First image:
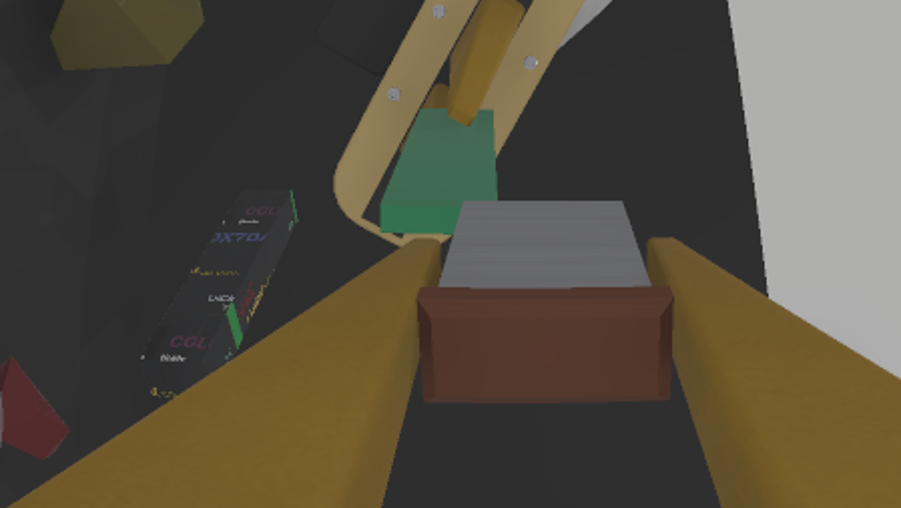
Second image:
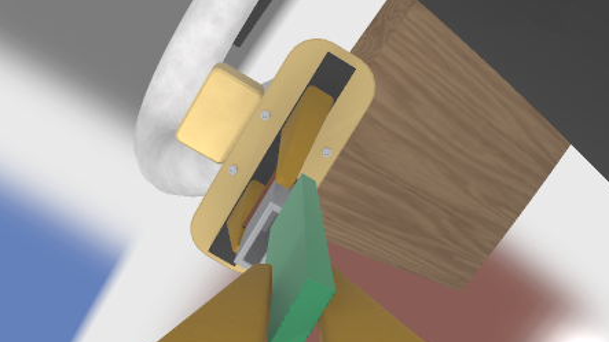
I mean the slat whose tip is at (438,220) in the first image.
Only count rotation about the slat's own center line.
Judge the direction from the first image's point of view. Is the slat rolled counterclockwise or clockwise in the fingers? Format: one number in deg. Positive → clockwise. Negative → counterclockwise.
-28
